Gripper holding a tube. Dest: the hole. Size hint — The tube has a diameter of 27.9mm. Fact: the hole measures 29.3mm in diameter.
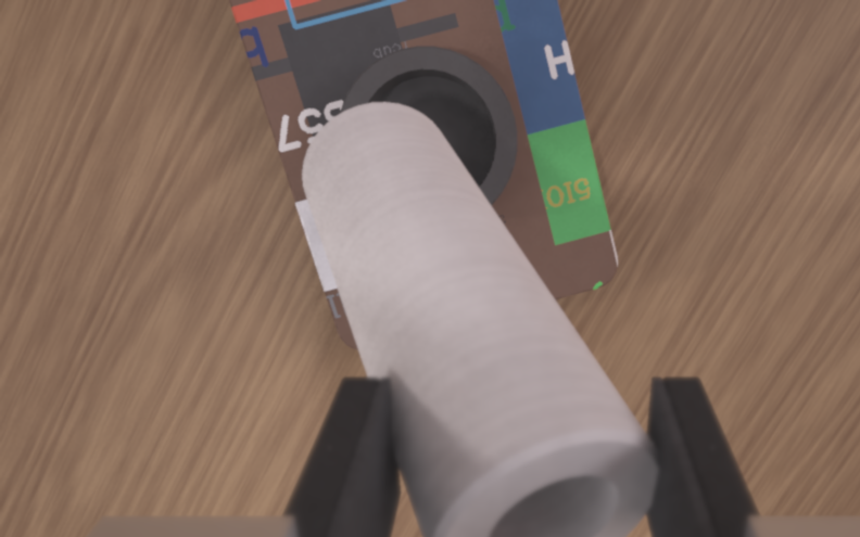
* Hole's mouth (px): x=428, y=140
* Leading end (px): x=379, y=173
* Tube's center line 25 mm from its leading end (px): x=415, y=247
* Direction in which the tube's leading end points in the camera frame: [-0.37, -0.62, 0.69]
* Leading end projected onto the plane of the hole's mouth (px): x=391, y=173

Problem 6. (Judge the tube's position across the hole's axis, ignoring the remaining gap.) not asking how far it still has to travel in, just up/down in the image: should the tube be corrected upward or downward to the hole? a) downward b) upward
b

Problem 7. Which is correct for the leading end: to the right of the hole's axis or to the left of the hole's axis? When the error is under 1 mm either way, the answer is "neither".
Left

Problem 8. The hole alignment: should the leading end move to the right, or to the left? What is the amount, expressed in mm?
8.0 mm right

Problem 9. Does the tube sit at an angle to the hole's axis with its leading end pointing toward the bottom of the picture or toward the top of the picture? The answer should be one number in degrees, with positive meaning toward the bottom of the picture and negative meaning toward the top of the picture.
-28

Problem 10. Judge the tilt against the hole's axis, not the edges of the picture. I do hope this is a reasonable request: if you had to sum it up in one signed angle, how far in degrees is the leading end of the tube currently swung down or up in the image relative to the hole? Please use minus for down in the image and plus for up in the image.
+28°

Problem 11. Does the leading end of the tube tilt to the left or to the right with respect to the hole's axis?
Left

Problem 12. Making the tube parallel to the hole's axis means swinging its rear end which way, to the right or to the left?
Left
